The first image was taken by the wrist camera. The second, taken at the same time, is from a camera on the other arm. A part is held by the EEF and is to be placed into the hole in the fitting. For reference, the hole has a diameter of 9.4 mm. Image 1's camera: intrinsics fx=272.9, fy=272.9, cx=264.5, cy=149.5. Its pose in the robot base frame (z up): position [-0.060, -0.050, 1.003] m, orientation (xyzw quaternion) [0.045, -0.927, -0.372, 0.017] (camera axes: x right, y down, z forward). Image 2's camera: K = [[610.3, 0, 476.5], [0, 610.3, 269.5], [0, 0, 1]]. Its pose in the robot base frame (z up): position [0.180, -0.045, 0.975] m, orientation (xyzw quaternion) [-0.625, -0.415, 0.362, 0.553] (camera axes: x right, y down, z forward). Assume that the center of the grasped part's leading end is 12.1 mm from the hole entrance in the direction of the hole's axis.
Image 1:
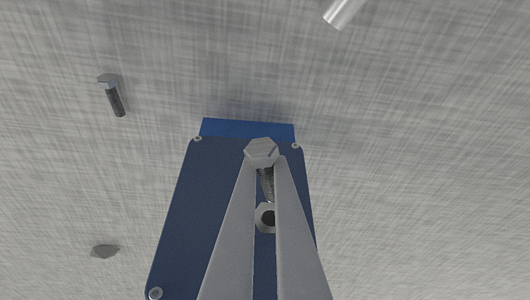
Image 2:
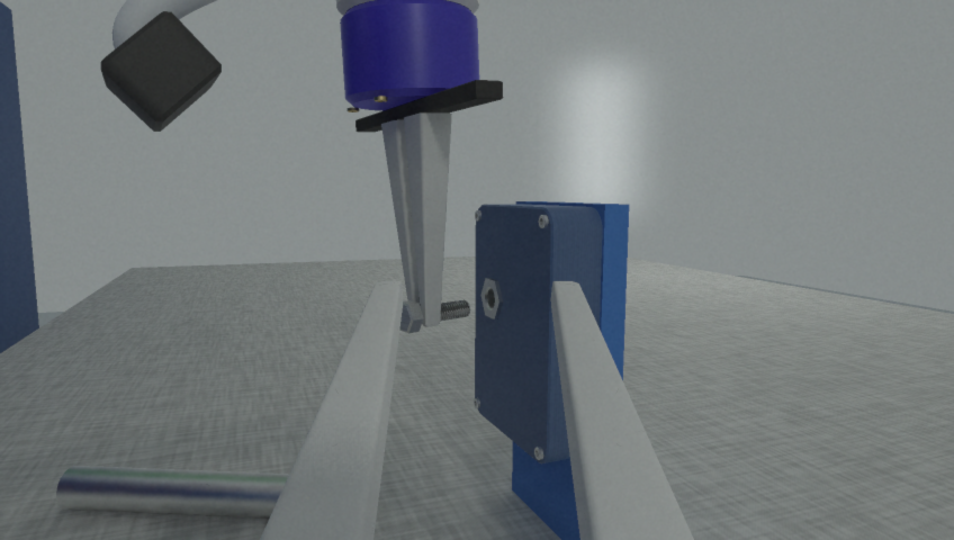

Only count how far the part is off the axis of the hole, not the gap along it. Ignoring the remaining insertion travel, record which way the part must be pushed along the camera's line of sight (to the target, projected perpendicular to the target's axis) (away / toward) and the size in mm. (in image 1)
Toward, 3.8 mm

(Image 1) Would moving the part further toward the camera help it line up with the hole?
Yes

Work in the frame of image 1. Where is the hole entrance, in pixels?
[270, 217]

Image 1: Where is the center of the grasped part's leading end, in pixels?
[273, 196]

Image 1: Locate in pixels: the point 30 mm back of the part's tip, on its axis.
[261, 153]

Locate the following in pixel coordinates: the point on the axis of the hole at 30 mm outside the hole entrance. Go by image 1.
[278, 179]

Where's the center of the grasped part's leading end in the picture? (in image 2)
[465, 308]

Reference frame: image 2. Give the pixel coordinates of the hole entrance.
[489, 298]

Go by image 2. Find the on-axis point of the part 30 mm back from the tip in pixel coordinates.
[410, 316]

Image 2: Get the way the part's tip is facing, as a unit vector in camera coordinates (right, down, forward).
[0.77, -0.08, 0.63]

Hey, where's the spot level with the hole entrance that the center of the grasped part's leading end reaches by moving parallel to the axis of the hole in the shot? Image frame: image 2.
[489, 306]

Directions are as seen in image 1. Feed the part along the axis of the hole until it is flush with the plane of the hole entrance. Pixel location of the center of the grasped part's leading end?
[270, 210]

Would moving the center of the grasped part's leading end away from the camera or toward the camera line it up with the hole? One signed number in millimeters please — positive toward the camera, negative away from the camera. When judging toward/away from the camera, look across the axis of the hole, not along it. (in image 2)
0.8
